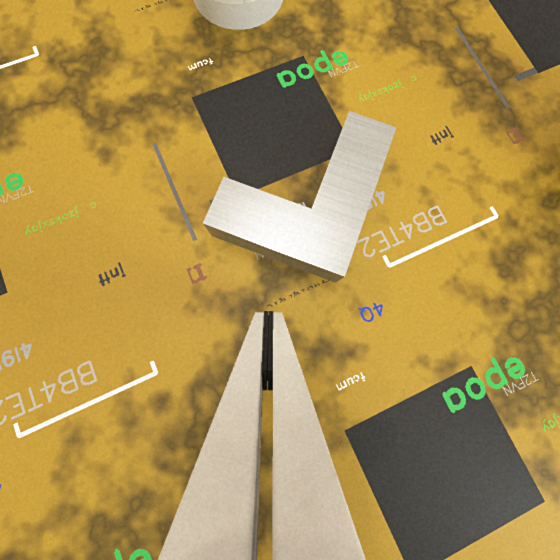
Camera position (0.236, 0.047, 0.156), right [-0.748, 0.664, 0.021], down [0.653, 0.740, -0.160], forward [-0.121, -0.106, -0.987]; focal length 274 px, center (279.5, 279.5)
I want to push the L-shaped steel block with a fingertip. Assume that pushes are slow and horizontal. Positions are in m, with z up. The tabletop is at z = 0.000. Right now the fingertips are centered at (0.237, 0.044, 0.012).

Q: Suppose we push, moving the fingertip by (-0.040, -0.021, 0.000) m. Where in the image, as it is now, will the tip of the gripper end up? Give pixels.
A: (299, 242)

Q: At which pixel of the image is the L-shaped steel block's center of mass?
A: (313, 207)

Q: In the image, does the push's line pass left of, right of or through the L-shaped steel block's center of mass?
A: Through it

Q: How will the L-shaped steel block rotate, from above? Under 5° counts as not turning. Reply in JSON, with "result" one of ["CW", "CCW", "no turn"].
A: {"result": "no turn"}
